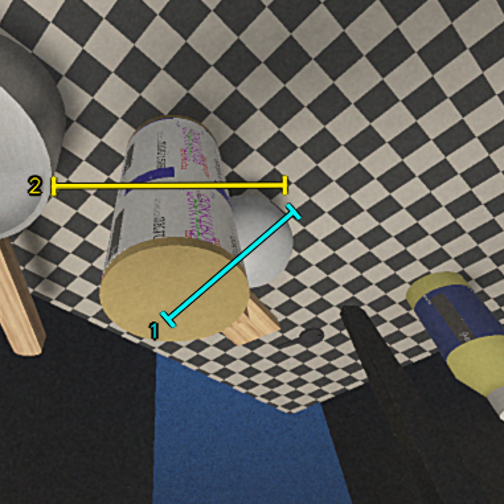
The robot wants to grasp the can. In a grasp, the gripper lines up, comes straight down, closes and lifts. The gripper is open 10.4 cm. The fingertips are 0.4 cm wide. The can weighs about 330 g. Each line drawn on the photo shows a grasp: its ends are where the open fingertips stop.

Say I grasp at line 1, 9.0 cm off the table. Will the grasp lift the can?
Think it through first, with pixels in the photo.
Open fingertips: (168, 319) and (293, 211)
Way in: clear.
The fingers overlap it by 3.2 cm from their tips.
They meet a corner or a slope.
That's too steep for friction to hold.
Answer: No
